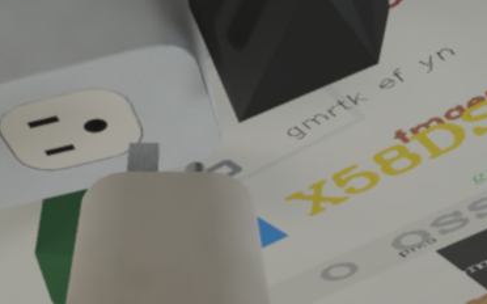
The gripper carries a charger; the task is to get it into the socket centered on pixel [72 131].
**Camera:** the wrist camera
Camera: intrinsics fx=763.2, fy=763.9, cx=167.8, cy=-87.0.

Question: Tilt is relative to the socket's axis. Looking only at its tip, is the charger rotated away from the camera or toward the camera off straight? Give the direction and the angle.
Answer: Away from the camera, 21.9°

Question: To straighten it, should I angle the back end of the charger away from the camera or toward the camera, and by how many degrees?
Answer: Away from the camera, 21.9 degrees

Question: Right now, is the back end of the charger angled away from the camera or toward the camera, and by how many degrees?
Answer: Toward the camera, 21.9 degrees

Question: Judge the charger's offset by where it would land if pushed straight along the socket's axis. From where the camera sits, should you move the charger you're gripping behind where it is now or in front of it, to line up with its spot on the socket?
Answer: Behind

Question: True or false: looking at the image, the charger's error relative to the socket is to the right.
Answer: True

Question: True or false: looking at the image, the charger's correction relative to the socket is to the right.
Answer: False

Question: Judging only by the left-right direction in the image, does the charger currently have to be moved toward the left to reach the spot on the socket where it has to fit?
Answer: Yes

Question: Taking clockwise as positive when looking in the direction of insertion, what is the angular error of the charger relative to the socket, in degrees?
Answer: 13.9°

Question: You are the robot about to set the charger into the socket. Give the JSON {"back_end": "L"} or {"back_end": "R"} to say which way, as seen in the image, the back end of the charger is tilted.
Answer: {"back_end": "L"}
